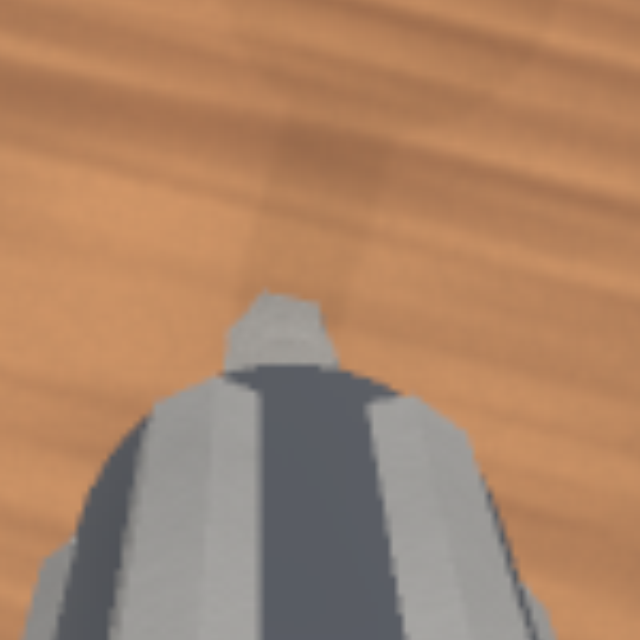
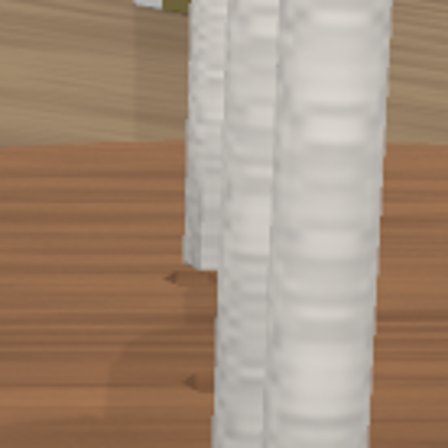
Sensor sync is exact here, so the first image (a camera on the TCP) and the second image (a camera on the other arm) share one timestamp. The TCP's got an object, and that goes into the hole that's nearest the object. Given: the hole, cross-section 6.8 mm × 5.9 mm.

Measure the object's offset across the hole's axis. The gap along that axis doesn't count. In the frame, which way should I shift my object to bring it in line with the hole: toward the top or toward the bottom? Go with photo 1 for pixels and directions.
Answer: bottom
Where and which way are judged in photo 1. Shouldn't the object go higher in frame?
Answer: No
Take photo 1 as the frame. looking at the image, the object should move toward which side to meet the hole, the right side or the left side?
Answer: the right side
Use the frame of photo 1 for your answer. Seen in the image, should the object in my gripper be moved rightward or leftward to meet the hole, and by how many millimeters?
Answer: Rightward, 0.6 mm
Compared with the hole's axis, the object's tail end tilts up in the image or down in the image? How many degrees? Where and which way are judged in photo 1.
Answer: 0 degrees
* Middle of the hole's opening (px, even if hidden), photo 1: [291, 409]
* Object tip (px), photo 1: [280, 343]
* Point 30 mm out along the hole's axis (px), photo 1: [296, 503]
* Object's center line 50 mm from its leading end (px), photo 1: [286, 500]
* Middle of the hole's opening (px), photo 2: [193, 278]
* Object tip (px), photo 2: [212, 265]
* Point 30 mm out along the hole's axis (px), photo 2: [201, 6]
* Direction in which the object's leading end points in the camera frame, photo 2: [-0.05, 0.96, 0.27]
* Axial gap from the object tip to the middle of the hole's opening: 2.7 mm
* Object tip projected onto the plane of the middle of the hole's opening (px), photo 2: [212, 289]
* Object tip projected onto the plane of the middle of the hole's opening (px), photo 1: [280, 336]
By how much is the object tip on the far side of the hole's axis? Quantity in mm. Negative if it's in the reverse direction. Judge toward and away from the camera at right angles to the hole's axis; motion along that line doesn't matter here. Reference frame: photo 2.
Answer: -3.8
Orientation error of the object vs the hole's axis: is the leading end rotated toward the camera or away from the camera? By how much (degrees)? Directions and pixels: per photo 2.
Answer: 0 degrees
